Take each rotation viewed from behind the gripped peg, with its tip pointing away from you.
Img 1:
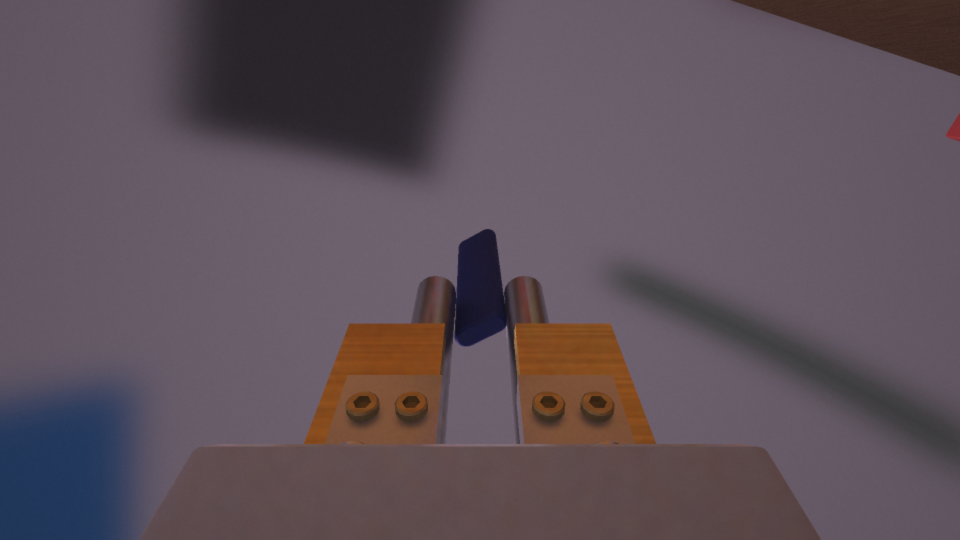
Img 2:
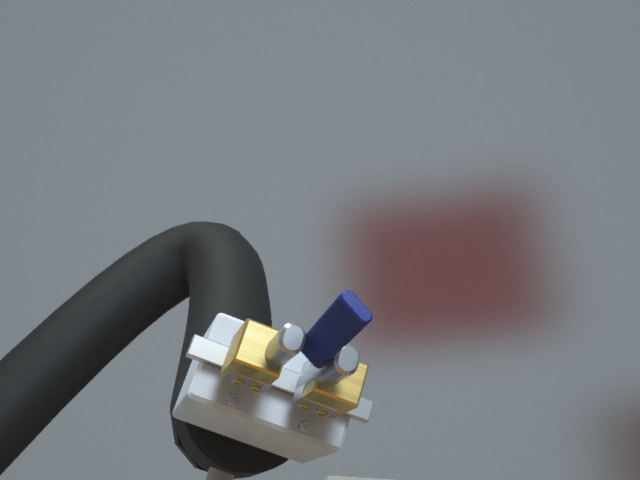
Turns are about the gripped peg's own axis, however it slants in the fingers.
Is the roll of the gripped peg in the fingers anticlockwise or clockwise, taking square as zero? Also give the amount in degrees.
Anticlockwise, 30.0 deg
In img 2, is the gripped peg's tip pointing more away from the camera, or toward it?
Toward
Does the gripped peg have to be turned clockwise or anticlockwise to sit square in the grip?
Clockwise
